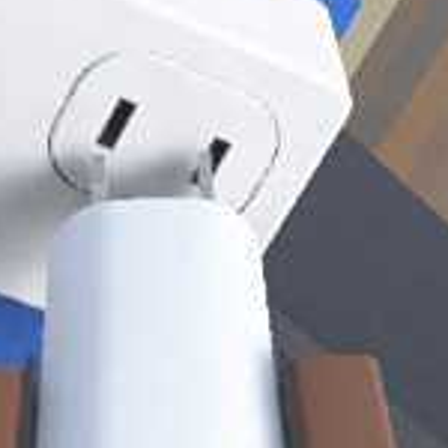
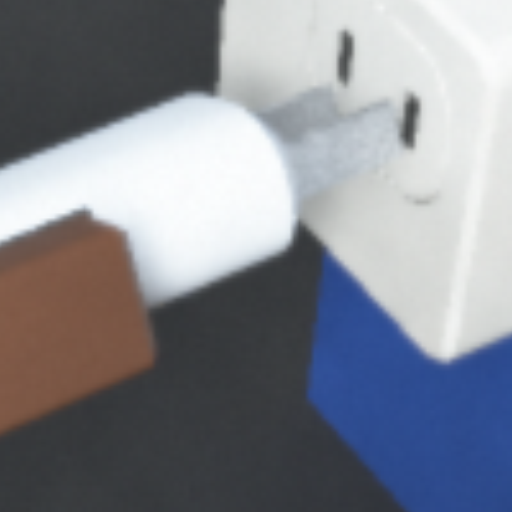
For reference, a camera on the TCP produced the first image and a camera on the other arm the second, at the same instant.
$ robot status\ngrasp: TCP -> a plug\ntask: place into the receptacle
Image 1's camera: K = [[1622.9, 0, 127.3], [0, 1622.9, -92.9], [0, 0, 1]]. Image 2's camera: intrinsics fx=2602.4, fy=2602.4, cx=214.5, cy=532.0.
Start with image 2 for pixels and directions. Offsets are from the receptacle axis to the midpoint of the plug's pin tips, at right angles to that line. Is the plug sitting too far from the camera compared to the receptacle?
Yes

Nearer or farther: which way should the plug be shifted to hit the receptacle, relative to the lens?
Nearer

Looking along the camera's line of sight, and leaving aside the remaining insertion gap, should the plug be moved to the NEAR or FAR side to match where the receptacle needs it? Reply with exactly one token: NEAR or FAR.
NEAR

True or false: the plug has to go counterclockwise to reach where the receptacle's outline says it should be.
False.

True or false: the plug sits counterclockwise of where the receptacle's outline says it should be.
True.

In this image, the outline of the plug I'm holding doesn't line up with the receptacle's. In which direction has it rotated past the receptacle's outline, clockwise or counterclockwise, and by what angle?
Counterclockwise, 27.6°.

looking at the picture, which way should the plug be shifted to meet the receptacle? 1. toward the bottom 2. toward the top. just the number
2
